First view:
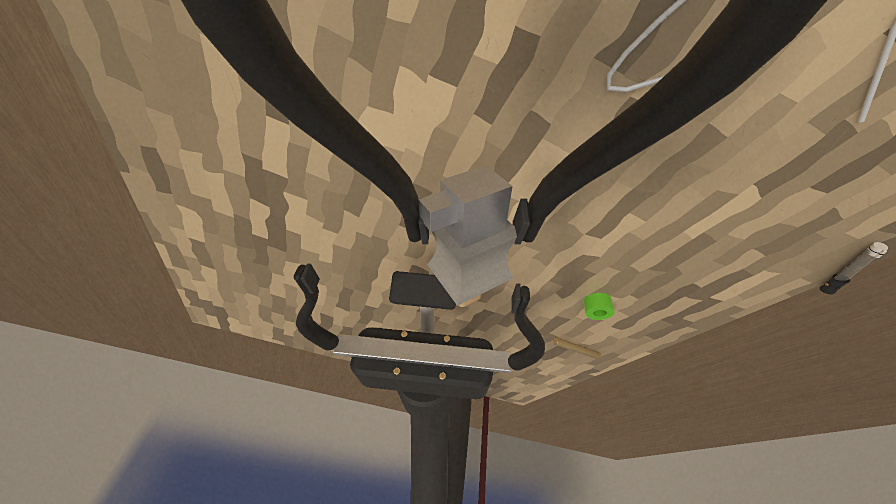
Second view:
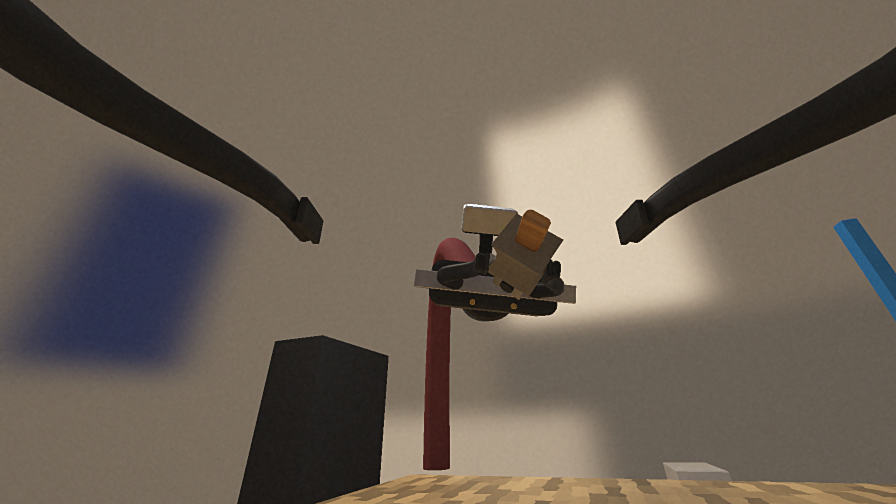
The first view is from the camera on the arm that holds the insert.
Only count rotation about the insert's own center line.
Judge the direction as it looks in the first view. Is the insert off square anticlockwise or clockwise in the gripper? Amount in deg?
anticlockwise, 31 deg

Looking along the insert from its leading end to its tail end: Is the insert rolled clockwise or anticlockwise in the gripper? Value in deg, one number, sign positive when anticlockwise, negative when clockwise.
-31

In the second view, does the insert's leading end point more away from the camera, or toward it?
toward

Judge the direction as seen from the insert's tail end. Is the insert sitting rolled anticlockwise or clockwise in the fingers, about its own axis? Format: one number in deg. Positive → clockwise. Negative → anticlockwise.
-31
